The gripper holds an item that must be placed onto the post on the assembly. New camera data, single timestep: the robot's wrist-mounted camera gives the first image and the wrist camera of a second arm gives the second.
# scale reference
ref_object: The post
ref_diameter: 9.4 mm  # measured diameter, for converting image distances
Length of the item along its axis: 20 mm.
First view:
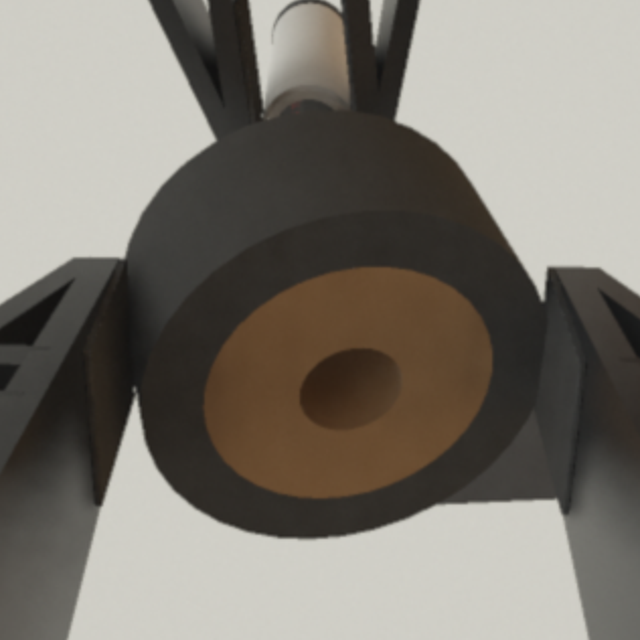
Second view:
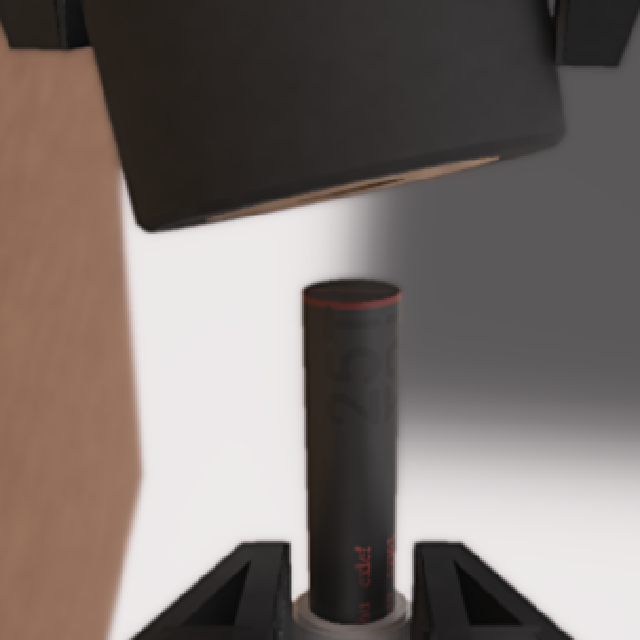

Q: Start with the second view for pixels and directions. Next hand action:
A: Tilt the item's rear end 11.3° right and 11.3° closer to the camera, pivoting on its leading end. Shift the item 1.5 mm closer to the camera. Then guide it straight on.
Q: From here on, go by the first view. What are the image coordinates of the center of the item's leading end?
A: (307, 273)
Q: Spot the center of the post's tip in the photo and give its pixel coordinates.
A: (307, 228)
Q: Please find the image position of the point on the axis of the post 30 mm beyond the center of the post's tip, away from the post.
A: (304, 358)
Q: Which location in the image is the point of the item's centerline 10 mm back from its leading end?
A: (328, 329)
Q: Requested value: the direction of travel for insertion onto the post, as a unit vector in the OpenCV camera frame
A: [-0.02, -0.44, 0.90]
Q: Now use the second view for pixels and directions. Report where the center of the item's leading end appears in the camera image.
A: (350, 190)
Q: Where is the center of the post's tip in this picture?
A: (350, 290)
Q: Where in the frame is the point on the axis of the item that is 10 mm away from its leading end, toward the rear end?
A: (328, 74)
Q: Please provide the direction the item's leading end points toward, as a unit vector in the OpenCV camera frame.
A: [0.20, 0.94, 0.27]
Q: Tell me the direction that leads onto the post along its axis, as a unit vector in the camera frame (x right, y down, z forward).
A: [0.00, 0.89, 0.46]
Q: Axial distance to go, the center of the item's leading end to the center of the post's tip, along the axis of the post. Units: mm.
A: 8.7 mm
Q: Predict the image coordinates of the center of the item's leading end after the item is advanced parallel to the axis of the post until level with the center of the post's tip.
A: (351, 286)
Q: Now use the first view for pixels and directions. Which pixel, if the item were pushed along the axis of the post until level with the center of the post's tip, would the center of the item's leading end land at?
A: (308, 240)
